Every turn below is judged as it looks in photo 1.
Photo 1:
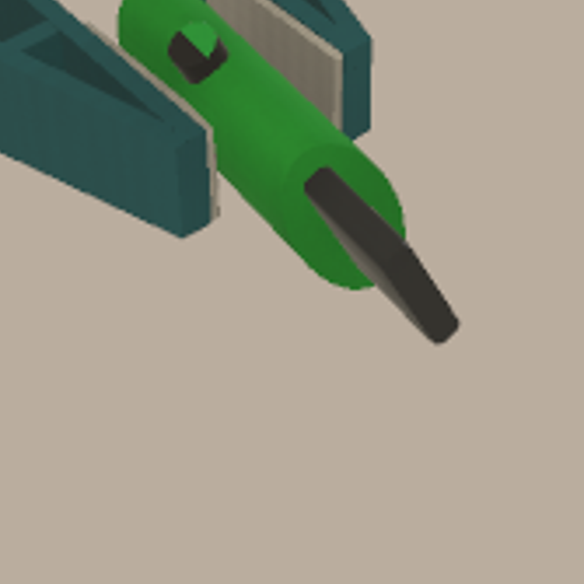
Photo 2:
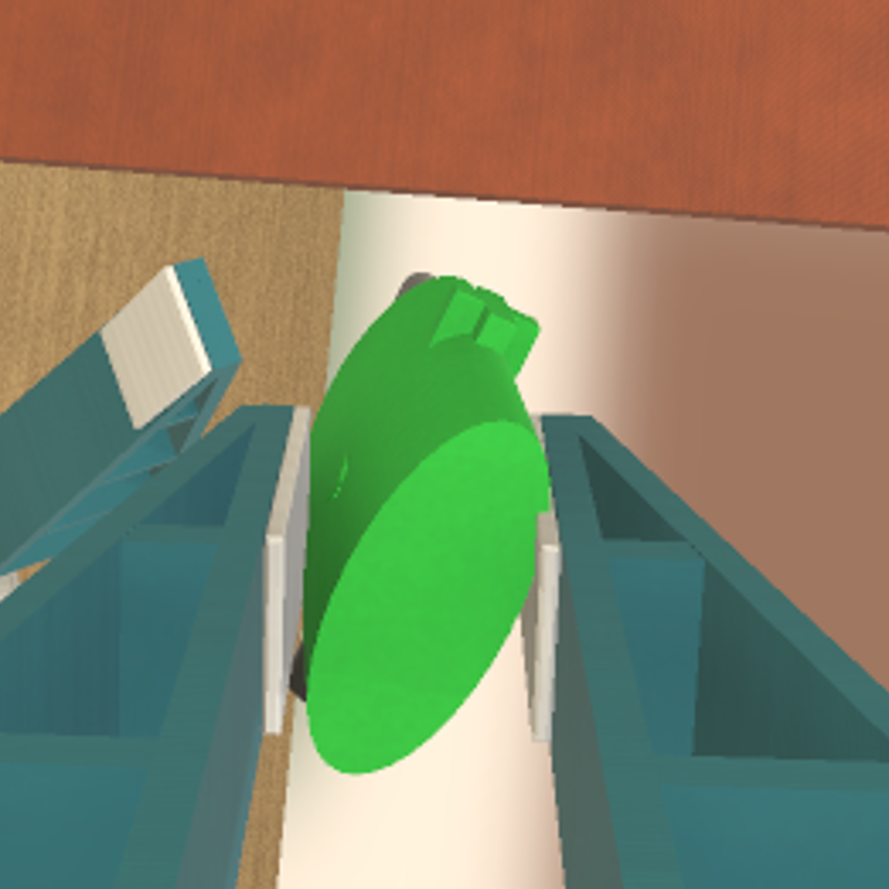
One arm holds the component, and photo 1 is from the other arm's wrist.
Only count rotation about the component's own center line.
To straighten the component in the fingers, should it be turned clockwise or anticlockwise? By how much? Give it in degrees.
25° clockwise
